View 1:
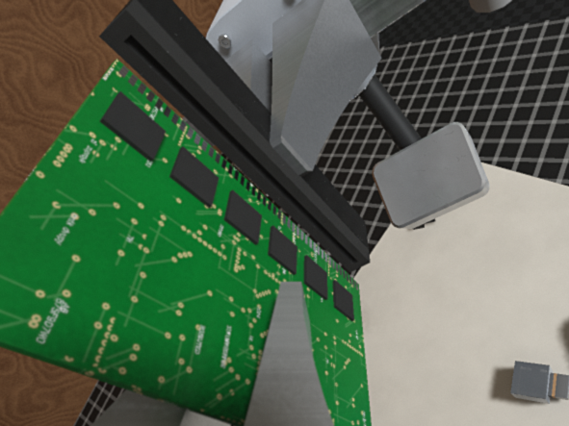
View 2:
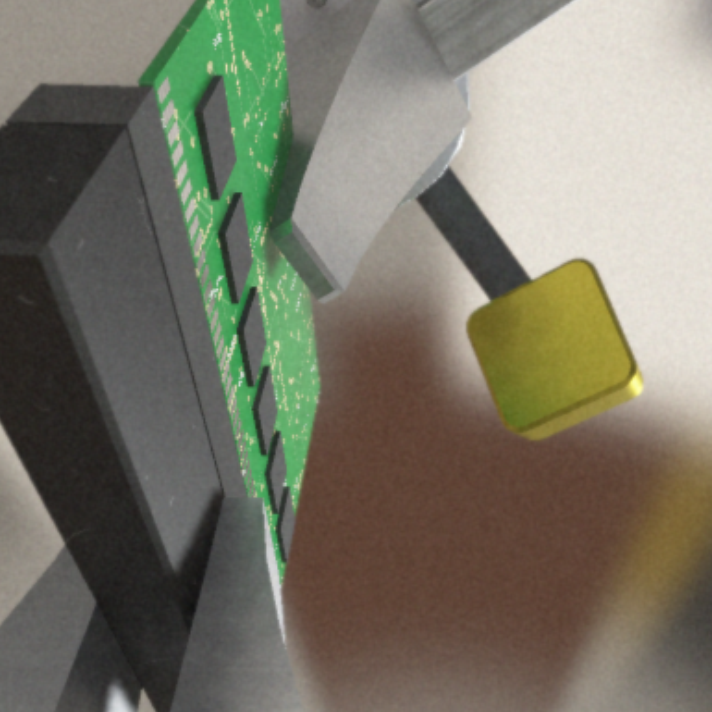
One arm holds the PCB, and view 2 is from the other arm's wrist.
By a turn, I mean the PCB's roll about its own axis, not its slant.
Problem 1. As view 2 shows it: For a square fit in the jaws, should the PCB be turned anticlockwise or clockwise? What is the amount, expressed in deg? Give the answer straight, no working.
anticlockwise, 31°
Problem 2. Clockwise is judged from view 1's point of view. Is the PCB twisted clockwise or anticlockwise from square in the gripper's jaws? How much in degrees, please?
anticlockwise, 31°
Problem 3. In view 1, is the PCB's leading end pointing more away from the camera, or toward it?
away
